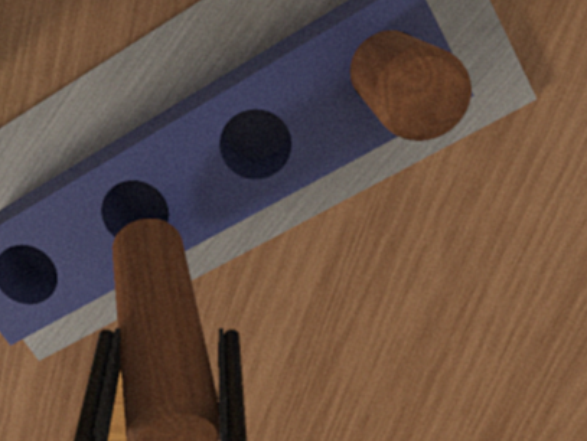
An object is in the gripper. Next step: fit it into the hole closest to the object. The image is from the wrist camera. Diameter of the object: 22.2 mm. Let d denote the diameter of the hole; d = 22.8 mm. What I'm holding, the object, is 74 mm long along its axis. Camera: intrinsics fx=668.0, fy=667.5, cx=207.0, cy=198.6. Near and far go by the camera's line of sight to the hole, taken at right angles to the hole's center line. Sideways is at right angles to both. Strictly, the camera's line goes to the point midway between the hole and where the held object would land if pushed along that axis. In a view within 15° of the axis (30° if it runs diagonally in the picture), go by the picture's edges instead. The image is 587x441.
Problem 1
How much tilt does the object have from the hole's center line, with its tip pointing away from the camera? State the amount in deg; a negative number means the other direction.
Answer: -7

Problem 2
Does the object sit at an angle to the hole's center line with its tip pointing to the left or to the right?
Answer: Left

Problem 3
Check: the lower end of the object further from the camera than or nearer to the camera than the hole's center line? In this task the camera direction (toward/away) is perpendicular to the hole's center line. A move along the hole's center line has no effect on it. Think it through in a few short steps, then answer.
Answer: Tip at (147, 244), hole at (135, 213)
Gap along the axis ≈ 12.3 mm
Pushed straight in, it lands at (153, 230)
Its miss has a component of 7.3 px further from the camera
Scale that way ≈ 2.79 px/mm
Offset = 7.3 / 2.79 = 2.6 mm
Final answer: Further
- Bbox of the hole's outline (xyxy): [101, 180, 169, 244]
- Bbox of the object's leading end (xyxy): [118, 220, 175, 267]
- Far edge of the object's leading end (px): (135, 265)
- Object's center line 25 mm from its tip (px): (155, 296)
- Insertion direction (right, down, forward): [0.08, -0.31, 0.95]
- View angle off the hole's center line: 22°
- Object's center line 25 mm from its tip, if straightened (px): (132, 278)
